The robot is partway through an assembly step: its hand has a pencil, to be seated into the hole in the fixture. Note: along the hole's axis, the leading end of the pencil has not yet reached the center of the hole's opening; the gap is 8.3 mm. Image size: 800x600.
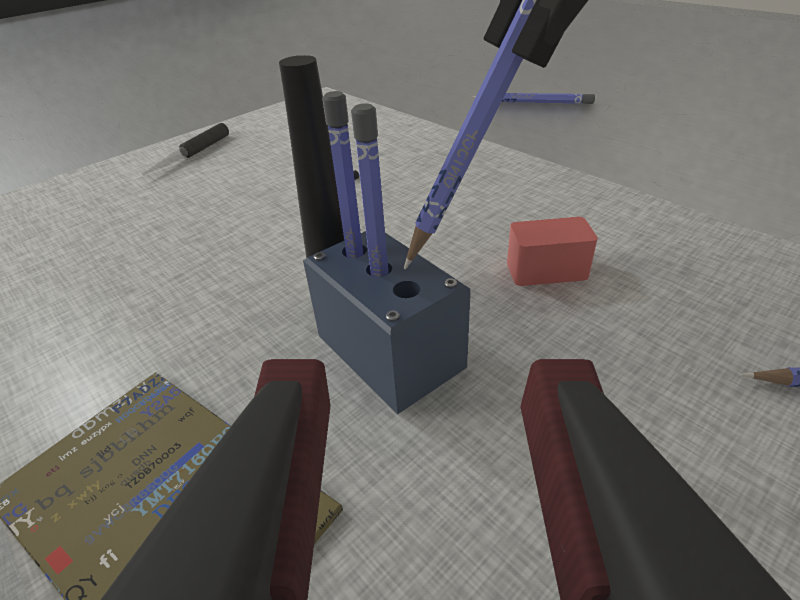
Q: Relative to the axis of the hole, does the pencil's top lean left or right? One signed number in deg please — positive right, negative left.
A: 27

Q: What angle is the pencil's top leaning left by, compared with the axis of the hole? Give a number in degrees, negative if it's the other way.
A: -27

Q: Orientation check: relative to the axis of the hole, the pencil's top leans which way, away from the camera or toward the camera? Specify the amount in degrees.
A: away, 11°

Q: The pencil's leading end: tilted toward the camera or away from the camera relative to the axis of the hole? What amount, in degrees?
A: toward, 11°

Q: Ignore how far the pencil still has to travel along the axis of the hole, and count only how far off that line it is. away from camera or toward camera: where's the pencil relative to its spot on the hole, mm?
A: away from camera, 2.2 mm

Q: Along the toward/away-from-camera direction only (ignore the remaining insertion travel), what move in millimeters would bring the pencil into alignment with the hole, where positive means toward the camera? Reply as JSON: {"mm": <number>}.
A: {"mm": 2.2}
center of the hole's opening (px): [406, 289]
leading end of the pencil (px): [404, 268]
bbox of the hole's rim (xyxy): [392, 280, 420, 298]
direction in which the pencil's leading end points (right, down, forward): [-0.41, 0.80, 0.43]
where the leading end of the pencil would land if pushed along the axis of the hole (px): [405, 285]
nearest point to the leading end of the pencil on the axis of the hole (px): [405, 272]
